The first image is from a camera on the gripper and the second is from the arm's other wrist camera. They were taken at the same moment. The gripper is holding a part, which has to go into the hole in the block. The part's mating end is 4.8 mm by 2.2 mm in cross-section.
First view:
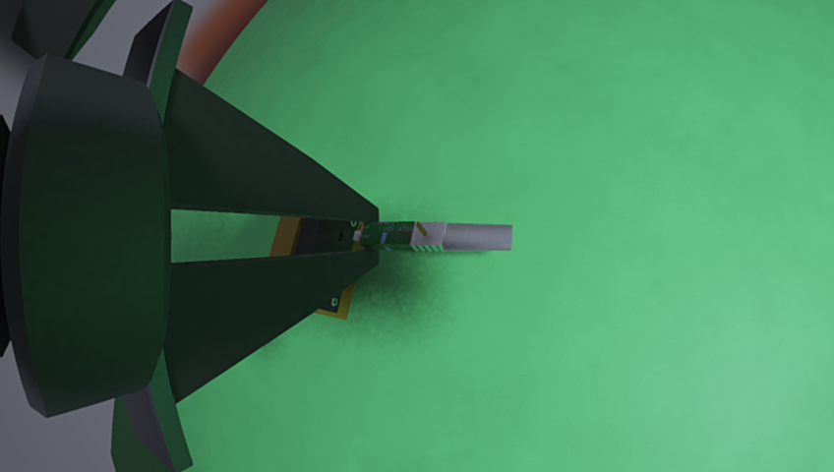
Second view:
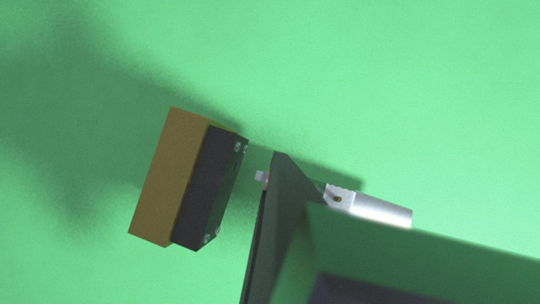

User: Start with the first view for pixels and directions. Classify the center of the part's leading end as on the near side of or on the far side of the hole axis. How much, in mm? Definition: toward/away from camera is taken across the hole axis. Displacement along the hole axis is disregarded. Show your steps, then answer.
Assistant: The first view: leading end at (355,235), hole at (341,236)
The second view: leading end at (255,174), hole at (235,167)
Let g be the gap along the axis, d the offset away from the first view's camera, and s the offset downward in the first view
s ≈ -0.4 mm
In the first view it looks 7.1 mm out along the axis: 0.71 g + 0.7 d = 7.1
In the second view it looks 10.6 mm out along the axis: 0.97 g + 0.21 d + 0.1 s = 10.6
Solving: g = 11.2 mm, d = -1.3 mm
Answer: Near side, 1.3 mm

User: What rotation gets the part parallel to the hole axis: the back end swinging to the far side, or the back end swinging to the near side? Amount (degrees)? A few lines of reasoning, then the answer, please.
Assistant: If it were straight, the part would be seen about 48° from end-on
It's seen about 55° from end-on
Its back end leans 55 - 48 = 7° to the far side, so its leading end points to the near side
Answer: Near side, 7°
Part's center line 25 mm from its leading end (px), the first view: (399,236)
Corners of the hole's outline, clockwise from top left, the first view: (340,231), (343,232), (341,241), (338,240)
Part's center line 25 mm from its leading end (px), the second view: (305,189)
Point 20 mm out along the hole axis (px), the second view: (273,180)
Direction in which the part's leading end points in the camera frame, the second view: [-0.96, -0.29, 0.03]
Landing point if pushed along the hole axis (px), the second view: (234,167)
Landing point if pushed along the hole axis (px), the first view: (339,235)

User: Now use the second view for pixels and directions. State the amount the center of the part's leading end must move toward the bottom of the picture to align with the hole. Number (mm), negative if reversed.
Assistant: -0.2
